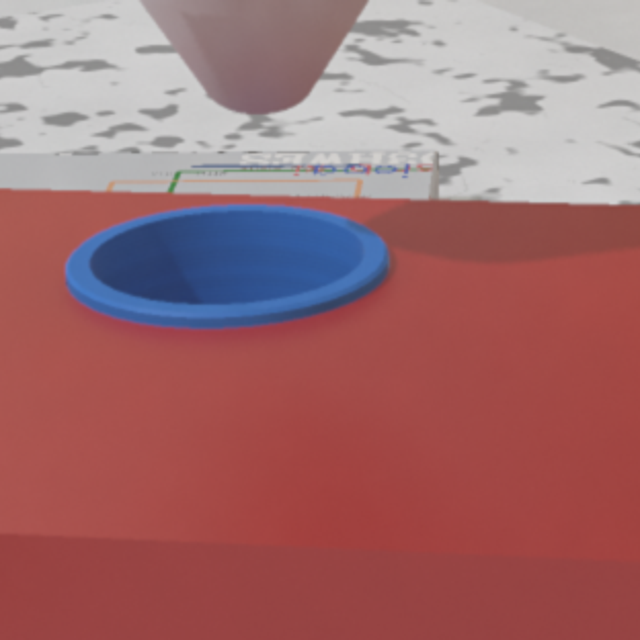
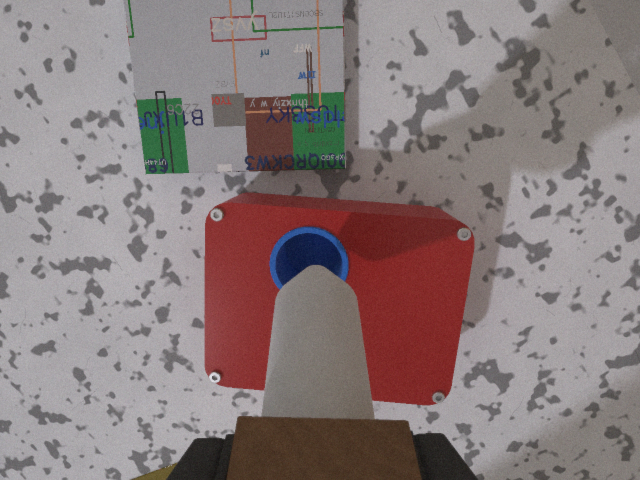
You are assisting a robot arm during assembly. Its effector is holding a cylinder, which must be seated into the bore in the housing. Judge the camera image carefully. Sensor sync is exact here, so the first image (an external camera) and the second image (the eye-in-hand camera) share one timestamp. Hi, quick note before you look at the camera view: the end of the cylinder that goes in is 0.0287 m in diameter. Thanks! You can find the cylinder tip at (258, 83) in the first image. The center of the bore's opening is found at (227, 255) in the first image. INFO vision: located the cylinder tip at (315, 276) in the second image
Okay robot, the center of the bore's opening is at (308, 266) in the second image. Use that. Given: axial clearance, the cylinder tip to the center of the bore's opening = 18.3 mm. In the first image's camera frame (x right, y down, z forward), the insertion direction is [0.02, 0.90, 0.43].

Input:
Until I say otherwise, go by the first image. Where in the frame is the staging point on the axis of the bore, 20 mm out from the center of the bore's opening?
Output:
(216, 70)
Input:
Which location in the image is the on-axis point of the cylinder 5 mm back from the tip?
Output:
(257, 41)
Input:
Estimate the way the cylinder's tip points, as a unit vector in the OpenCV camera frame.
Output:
[-0.03, 0.71, 0.70]
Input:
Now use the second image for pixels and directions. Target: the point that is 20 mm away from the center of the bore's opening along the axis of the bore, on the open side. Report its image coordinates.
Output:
(304, 281)
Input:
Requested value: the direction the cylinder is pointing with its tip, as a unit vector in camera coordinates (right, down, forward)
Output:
[-0.02, -0.53, 0.85]
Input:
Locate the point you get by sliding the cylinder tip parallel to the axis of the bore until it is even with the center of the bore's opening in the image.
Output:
(318, 263)
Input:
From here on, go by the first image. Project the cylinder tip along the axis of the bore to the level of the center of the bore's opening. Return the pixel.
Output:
(268, 250)
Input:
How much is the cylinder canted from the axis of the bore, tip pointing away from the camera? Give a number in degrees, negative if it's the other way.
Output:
19
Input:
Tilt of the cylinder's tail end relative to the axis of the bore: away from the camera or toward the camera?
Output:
toward
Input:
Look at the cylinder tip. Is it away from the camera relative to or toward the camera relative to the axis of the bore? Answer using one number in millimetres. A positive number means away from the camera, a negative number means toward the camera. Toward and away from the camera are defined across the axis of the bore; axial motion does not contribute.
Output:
0.7
